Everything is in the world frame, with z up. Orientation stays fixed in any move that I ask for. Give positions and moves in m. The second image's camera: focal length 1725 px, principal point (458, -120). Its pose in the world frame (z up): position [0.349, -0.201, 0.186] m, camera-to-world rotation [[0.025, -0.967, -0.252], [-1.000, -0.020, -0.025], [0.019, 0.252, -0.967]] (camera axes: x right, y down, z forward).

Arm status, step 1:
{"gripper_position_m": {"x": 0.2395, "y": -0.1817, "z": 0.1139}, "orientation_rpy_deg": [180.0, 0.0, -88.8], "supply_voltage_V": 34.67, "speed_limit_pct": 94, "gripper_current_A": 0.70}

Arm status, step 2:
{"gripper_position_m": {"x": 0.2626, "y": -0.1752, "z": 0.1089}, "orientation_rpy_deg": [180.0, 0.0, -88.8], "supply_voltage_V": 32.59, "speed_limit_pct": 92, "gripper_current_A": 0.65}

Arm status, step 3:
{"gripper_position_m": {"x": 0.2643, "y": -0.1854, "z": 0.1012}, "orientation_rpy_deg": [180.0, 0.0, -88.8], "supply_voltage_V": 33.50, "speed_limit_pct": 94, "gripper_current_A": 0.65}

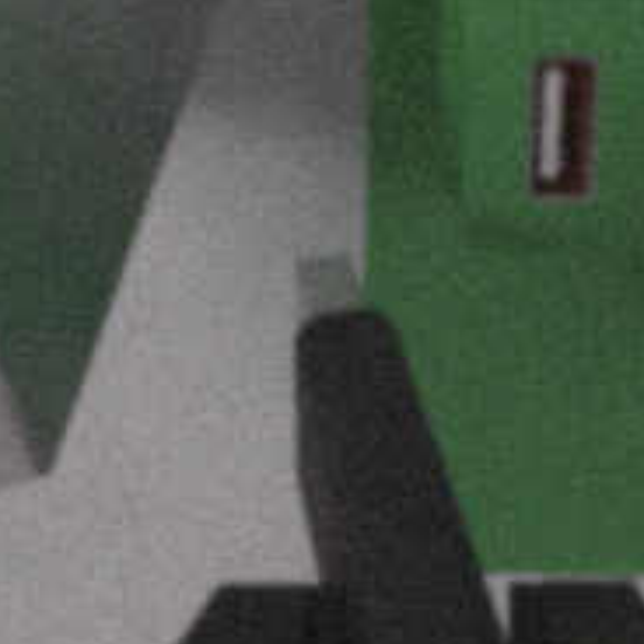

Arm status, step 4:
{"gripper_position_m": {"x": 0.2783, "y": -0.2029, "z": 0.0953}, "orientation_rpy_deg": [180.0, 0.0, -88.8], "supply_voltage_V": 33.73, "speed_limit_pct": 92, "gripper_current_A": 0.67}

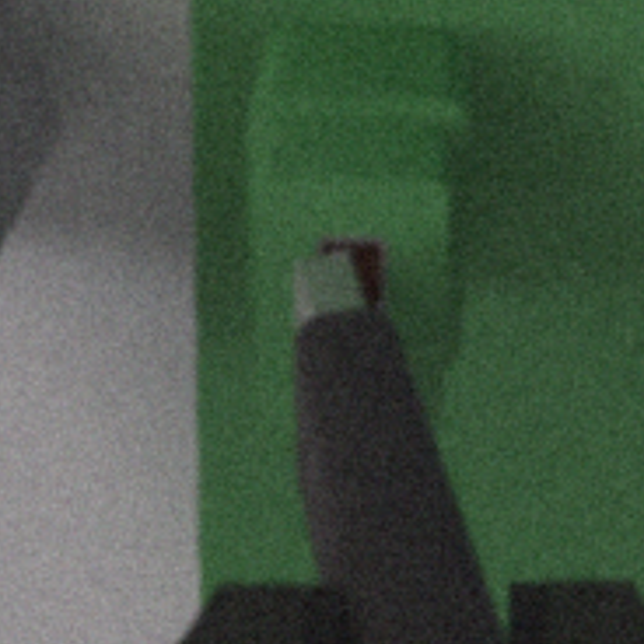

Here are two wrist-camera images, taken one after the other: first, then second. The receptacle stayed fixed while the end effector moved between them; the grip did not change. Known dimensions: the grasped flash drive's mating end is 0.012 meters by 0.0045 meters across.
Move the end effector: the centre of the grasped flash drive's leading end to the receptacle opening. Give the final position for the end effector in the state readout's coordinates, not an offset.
{"x": 0.2785, "y": -0.2052, "z": 0.0936}

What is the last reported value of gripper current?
0.67 A

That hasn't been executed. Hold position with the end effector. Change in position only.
{"x": 0.0000, "y": 0.0000, "z": 0.0000}
